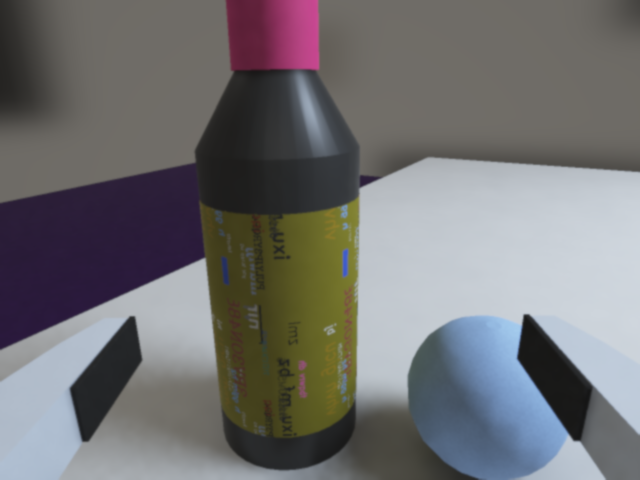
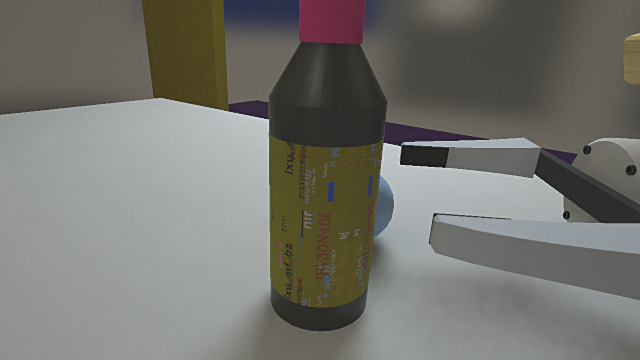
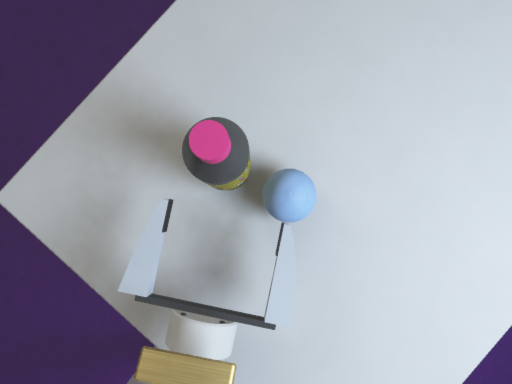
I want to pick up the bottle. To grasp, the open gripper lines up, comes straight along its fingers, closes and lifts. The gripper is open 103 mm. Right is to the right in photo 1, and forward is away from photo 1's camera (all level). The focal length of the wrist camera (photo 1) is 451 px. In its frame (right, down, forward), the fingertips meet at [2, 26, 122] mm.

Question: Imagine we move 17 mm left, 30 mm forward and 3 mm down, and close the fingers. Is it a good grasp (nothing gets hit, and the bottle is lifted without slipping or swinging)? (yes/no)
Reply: no

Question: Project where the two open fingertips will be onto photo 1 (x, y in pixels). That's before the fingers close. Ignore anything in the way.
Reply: [125, 300] and [430, 298]

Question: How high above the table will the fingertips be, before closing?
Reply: 64 mm
